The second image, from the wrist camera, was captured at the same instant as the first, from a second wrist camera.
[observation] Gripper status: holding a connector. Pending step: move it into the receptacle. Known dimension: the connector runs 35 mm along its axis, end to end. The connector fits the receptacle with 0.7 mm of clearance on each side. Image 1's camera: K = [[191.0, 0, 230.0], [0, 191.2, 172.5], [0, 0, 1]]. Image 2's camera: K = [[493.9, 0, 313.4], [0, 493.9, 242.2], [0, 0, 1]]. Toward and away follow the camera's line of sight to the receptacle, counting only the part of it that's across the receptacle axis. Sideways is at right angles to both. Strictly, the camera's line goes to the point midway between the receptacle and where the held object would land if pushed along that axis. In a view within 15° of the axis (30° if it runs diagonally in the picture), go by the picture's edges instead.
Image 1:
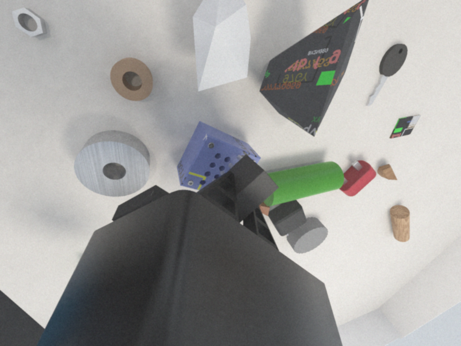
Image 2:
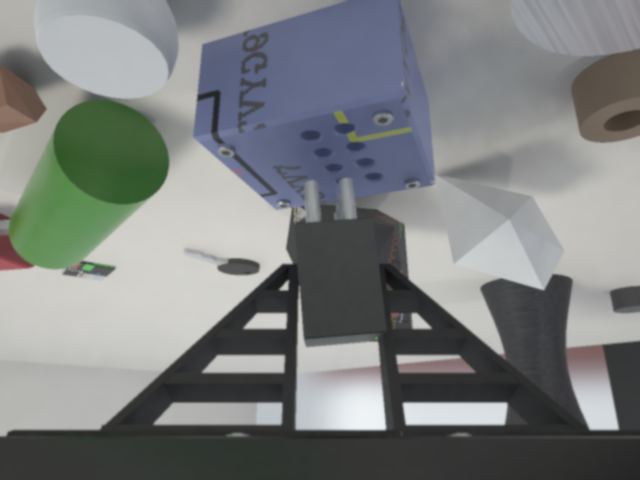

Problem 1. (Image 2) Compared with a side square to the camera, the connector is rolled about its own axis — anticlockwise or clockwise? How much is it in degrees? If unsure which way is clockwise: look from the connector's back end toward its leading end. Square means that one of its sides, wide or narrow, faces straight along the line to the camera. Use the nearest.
clockwise, 3.5°
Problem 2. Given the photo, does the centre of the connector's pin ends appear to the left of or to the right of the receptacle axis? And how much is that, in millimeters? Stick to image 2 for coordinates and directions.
left, 4.5 mm
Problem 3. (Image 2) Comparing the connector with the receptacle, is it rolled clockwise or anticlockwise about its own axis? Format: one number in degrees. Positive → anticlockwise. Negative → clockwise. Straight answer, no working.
-21.2
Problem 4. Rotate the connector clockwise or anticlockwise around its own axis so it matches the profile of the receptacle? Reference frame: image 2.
anticlockwise
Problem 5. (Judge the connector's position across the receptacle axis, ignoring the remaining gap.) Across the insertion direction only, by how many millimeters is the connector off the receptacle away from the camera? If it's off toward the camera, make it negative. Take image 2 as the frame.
+8.3 mm
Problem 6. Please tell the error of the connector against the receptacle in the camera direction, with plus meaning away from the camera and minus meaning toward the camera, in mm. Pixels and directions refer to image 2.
+8.3 mm
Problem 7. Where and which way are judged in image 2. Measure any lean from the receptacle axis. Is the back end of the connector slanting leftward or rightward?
It slants rightward.
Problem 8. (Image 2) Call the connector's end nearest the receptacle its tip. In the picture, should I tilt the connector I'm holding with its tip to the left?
No
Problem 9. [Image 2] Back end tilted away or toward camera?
away
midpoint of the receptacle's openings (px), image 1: (215, 171)
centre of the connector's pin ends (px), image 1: (229, 172)
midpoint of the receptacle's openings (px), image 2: (344, 158)
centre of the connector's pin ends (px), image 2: (326, 199)
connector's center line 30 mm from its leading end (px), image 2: (338, 318)
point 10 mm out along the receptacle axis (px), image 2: (345, 196)
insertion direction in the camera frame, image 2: [0.00, -0.94, 0.34]
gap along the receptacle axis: 6.9 mm
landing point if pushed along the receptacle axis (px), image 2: (326, 175)
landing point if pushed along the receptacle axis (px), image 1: (226, 167)
